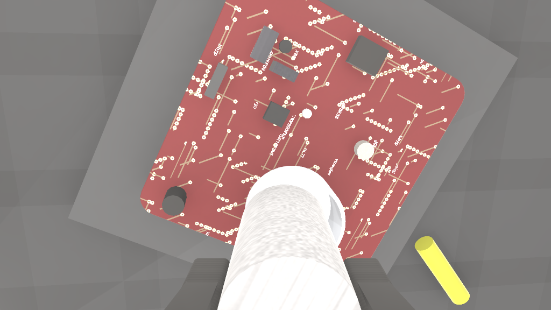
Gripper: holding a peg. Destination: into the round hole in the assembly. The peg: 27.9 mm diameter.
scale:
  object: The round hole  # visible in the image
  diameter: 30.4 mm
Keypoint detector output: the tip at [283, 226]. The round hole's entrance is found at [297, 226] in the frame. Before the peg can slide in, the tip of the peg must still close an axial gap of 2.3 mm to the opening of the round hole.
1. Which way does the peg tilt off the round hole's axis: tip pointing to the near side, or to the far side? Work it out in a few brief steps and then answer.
If it were straight, the peg would be seen about 27° from end-on
It's seen about 20° from end-on
Its tail end leans 27 - 20 = 7° to the near side, so its tip points to the far side
Answer: Far side
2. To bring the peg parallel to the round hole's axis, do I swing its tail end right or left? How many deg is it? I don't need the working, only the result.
Right, 5°
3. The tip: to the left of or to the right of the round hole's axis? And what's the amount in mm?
Left, 4.1 mm
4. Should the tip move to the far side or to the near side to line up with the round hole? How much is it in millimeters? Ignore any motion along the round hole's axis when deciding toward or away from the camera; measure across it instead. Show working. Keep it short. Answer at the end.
Tip at [283, 226], round hole at [297, 226]
Gap along the axis ≈ 2.3 mm
Pushed straight in, it lands at [282, 223]
Its miss has a component of 8.6 px to the near side
Scale that way ≈ 2.73 px/mm
Offset = 8.6 / 2.73 = 3.2 mm
Answer: Far side, 3.2 mm
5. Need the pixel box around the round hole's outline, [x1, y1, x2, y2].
[251, 183, 341, 267]
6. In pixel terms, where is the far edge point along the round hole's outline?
[311, 264]
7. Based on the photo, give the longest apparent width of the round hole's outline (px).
91 px
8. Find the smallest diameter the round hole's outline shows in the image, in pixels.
82 px
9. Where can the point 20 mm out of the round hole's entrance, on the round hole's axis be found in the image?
[309, 257]
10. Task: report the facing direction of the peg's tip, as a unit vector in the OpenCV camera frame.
[0.00, -0.18, 0.98]
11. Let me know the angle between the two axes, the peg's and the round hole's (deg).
9°
